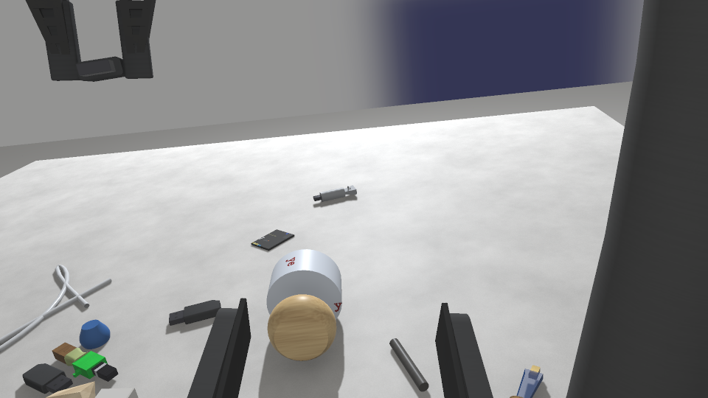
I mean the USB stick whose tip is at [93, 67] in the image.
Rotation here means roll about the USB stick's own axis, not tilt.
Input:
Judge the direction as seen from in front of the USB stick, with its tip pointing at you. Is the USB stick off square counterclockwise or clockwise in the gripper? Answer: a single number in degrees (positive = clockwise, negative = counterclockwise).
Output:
-8
